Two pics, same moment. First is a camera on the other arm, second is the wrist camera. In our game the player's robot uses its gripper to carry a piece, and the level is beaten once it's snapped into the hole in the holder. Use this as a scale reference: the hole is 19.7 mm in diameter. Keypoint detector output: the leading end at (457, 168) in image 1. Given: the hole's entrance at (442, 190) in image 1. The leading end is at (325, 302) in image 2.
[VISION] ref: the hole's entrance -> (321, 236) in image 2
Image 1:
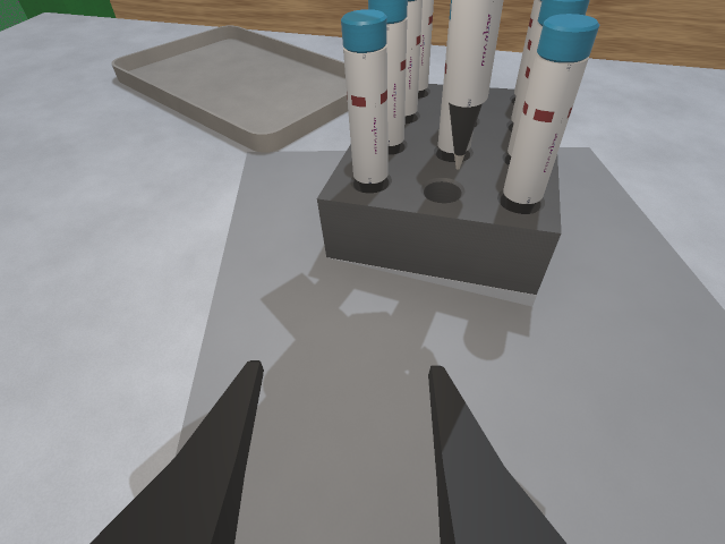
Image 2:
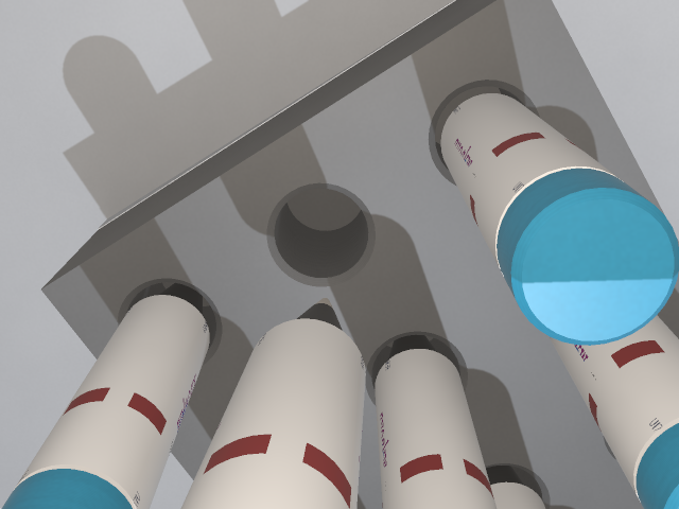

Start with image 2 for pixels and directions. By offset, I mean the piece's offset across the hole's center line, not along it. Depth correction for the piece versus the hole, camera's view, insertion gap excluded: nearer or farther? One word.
nearer
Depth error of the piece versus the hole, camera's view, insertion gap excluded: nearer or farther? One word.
farther
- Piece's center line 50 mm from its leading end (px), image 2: (300, 401)
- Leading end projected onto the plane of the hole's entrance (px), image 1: (456, 179)
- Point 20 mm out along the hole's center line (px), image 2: (318, 268)
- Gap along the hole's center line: 7.0 mm
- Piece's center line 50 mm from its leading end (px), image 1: (469, 72)
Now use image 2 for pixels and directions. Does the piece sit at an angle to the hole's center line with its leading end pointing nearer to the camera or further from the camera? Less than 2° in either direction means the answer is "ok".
Further
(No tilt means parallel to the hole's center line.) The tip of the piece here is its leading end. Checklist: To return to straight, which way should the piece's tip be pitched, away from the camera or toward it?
The tip should be pitched 5° toward the camera.
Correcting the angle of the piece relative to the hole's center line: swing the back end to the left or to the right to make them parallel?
Right
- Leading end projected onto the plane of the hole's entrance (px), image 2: (326, 289)
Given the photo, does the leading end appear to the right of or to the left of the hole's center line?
Right
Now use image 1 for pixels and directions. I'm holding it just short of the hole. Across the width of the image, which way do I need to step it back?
To the left.
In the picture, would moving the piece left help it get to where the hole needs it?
Yes
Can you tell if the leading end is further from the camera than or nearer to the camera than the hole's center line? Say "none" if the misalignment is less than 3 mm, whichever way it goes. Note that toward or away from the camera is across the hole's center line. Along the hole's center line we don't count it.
Further
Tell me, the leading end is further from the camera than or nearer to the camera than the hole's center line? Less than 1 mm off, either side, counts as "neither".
Further
